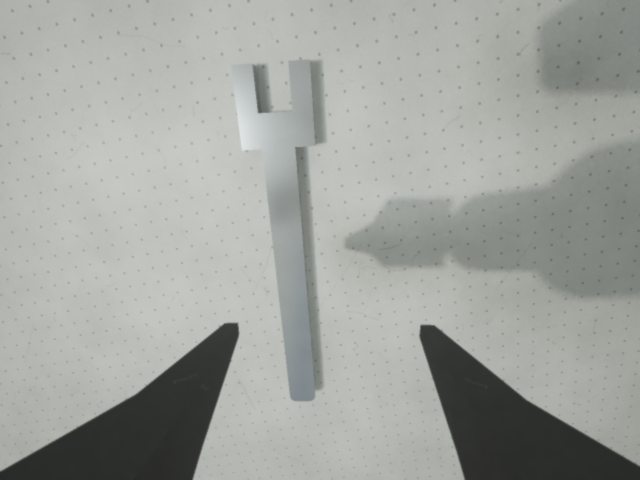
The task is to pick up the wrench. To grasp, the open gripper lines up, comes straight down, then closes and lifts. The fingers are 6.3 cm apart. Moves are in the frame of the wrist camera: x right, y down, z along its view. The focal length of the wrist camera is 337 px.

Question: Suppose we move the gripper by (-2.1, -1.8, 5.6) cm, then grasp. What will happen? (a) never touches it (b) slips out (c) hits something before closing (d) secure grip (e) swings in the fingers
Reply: a

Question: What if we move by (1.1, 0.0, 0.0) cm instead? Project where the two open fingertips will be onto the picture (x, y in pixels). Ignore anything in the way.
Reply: (270, 328) and (451, 330)

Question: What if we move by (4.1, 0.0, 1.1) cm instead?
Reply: (352, 320) and (518, 322)

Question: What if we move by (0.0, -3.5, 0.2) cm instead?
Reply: (240, 227) and (418, 227)

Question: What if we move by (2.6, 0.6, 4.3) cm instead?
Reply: (315, 317) and (448, 318)
